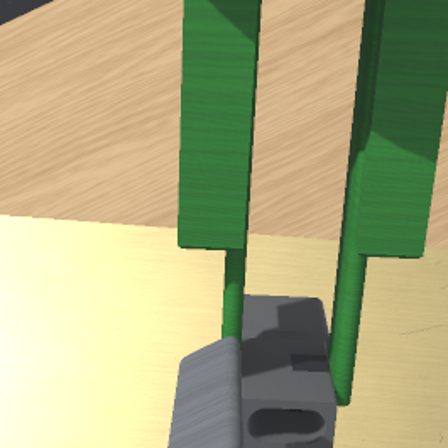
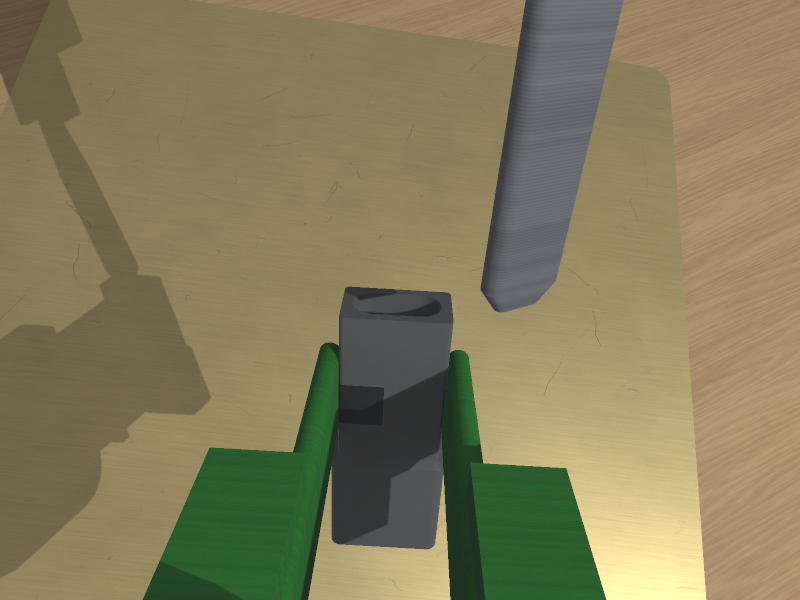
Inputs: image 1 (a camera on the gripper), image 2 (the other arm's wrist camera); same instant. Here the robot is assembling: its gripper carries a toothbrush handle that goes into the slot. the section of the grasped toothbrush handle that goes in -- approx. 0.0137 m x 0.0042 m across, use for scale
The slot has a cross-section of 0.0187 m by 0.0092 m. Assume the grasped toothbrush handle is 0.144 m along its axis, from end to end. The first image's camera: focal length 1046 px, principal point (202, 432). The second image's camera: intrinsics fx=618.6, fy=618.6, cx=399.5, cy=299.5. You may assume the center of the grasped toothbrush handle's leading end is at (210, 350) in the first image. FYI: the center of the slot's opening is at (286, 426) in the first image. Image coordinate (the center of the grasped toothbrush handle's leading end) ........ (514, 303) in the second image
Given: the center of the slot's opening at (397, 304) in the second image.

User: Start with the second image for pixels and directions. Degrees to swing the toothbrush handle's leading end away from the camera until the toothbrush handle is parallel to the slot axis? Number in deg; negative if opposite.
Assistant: -7.2

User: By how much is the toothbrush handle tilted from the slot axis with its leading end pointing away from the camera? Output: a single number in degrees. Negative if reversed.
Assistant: 7.2

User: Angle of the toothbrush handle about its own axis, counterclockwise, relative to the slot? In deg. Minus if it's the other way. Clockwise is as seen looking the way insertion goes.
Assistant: 28.7

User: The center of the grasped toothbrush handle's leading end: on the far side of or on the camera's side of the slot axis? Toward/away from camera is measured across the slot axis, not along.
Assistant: Camera's side

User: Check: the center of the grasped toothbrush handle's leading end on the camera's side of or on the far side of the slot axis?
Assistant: Camera's side

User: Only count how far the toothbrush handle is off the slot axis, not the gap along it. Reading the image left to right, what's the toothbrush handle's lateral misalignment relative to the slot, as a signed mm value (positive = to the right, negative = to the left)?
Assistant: +21.2 mm

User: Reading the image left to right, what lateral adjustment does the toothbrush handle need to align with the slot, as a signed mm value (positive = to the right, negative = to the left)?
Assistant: -21.2 mm

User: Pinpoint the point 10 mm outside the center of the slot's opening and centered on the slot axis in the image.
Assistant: (399, 260)

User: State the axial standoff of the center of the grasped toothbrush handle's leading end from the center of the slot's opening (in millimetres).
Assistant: 15.4 mm

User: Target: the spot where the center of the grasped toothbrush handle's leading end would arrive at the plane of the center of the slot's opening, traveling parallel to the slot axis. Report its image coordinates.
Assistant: (502, 381)

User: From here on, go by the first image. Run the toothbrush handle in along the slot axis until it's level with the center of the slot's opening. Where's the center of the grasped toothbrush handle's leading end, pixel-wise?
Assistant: (211, 322)

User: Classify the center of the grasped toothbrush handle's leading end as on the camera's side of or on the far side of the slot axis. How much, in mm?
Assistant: Camera's side, 27.2 mm
